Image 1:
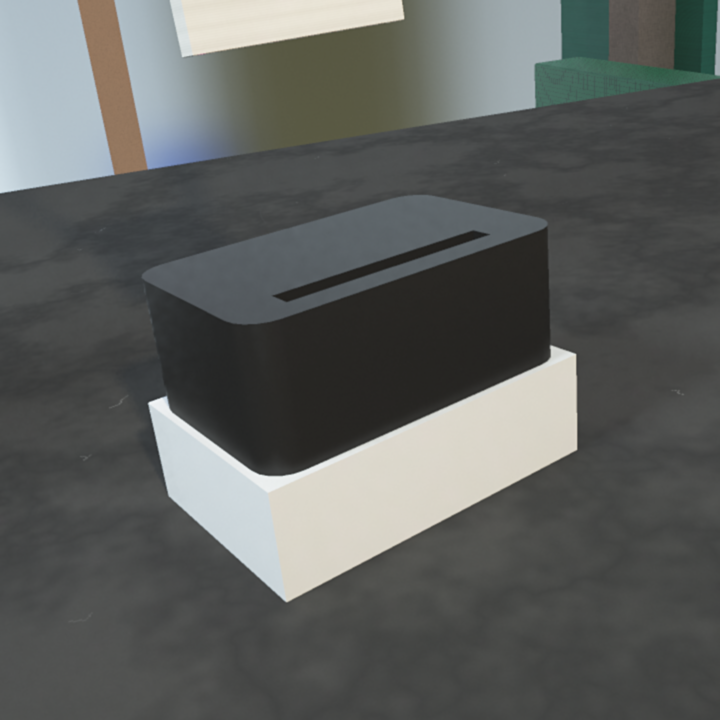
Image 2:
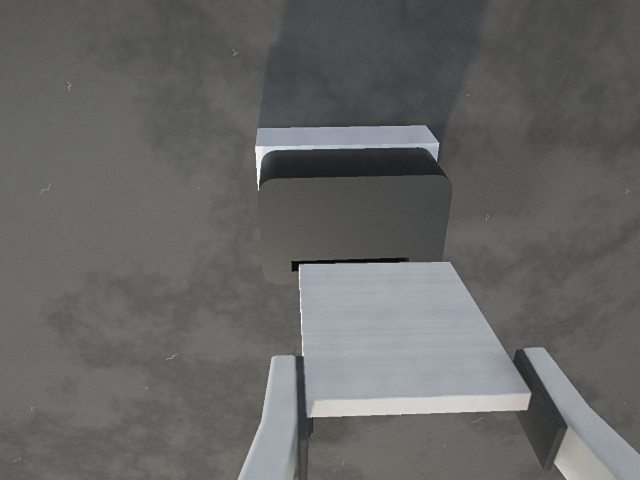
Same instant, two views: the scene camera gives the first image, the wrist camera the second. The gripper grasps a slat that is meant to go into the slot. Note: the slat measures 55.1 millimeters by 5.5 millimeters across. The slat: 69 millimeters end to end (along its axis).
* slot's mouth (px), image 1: (387, 263)
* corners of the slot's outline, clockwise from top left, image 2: (291, 261), (409, 257), (408, 267), (291, 271)
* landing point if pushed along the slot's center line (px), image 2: (358, 210)
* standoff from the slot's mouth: 46.6 mm

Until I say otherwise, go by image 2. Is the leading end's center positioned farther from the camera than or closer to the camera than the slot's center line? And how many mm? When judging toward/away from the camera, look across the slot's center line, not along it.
27.2 mm closer
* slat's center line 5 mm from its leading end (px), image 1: (295, 14)
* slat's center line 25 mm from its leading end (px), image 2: (386, 306)

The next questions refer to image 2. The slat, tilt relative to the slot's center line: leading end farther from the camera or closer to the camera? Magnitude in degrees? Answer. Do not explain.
5.4° farther
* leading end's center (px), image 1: (299, 37)

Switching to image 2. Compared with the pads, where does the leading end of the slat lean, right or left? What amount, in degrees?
0.4° right
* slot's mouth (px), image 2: (350, 264)
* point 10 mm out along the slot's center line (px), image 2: (352, 276)
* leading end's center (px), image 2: (374, 269)
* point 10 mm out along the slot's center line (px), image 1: (383, 218)
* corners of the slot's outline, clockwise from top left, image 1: (271, 295), (473, 230), (490, 234), (286, 302)
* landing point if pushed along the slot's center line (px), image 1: (324, 238)

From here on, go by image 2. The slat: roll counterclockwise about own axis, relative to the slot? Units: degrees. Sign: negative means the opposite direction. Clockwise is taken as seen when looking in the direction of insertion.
-0.9
